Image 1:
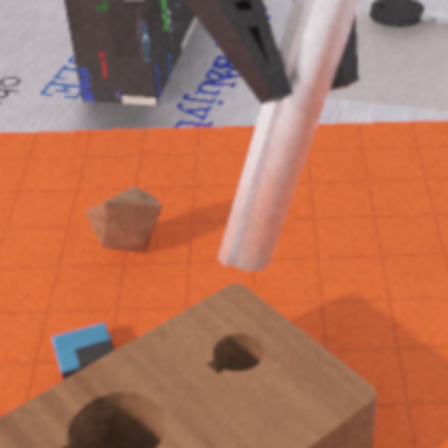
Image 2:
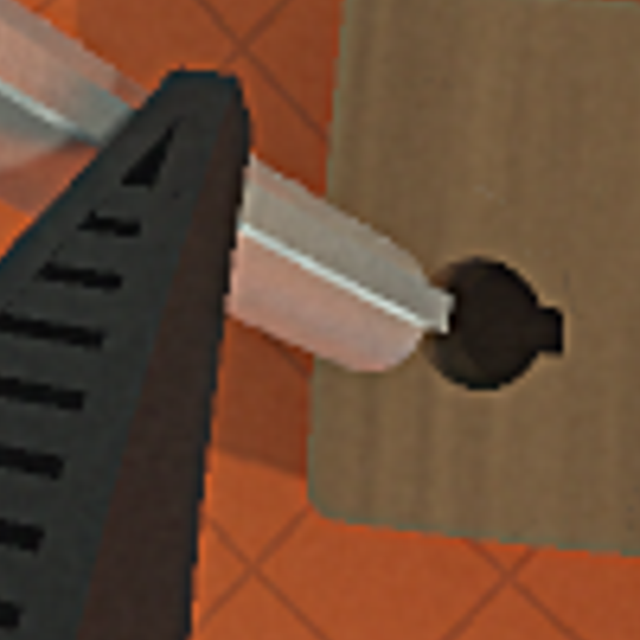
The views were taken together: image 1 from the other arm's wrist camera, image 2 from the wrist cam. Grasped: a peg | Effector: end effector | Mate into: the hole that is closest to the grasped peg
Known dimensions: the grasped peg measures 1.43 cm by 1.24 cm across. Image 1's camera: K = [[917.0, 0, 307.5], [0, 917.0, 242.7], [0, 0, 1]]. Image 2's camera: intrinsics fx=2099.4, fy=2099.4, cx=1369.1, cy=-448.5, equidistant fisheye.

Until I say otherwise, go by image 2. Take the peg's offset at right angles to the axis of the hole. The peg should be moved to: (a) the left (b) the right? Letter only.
b

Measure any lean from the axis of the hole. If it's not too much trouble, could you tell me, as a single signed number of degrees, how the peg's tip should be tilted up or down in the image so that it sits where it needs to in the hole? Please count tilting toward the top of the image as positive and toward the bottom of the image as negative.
+10°

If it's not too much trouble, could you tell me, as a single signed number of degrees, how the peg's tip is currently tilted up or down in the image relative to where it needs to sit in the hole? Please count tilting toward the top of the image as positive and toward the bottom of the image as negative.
-10°

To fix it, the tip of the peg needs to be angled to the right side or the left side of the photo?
It needs to be angled to the left side.
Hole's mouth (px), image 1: (238, 352)
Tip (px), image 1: (246, 256)
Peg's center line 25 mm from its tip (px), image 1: (272, 175)
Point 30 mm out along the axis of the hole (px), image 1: (232, 267)
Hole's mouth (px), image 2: (478, 324)
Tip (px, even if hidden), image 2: (372, 307)
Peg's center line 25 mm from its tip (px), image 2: (241, 237)
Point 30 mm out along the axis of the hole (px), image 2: (417, 319)
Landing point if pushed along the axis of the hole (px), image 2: (443, 314)
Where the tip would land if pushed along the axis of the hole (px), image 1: (251, 346)

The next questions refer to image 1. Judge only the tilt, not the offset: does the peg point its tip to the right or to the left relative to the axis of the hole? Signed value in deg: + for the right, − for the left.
-16

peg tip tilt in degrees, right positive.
-16
